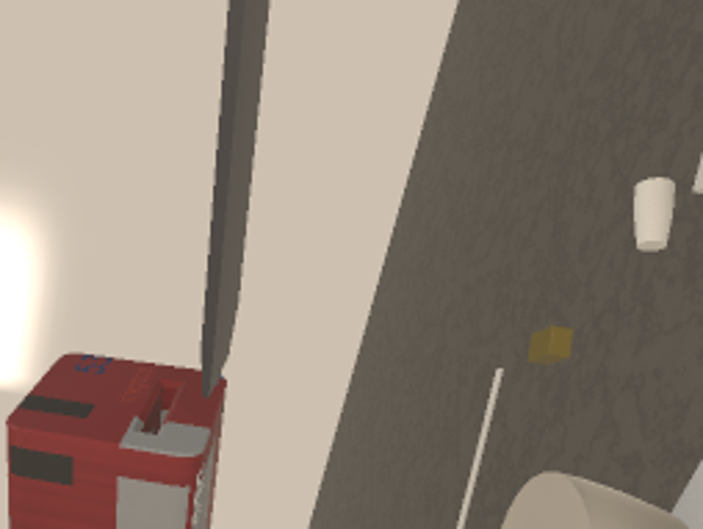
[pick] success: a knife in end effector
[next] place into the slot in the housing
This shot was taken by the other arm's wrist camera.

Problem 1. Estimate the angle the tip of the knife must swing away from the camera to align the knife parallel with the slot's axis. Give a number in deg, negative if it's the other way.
-4
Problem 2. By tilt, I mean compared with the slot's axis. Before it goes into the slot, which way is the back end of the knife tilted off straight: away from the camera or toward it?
The back end is tilted 4° toward the camera.
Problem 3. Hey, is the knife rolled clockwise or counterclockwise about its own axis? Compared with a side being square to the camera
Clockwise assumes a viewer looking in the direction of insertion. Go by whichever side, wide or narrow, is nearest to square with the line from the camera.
clockwise
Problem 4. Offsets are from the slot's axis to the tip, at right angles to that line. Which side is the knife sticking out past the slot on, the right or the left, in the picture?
right
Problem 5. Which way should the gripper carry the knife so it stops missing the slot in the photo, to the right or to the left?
It should carry it to the left.
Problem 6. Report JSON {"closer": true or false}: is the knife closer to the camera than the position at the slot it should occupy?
{"closer": true}
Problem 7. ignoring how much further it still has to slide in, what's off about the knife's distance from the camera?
it's too close
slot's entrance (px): x=160, y=404
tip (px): x=216, y=376
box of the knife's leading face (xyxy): [202, 356, 228, 398]
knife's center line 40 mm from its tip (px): x=244, y=69
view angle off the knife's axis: 62°
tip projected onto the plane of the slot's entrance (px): x=210, y=427
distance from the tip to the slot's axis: 9.8 mm
